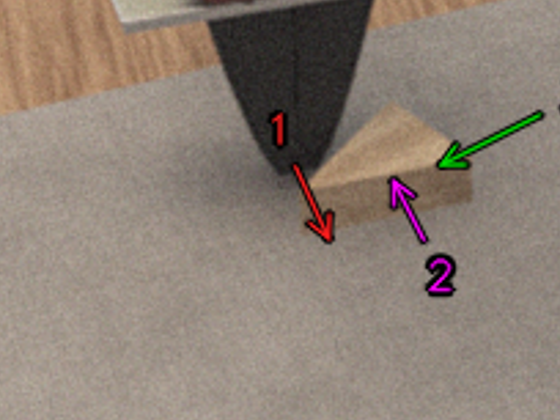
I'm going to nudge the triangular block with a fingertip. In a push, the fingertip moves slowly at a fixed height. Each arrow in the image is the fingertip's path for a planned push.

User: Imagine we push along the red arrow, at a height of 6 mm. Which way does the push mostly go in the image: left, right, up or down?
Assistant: down

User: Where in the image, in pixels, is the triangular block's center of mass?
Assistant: (388, 170)

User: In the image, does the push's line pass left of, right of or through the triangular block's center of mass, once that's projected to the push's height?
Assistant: Left of it

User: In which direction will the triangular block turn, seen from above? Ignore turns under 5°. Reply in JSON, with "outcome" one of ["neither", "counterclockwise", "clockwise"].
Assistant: {"outcome": "counterclockwise"}
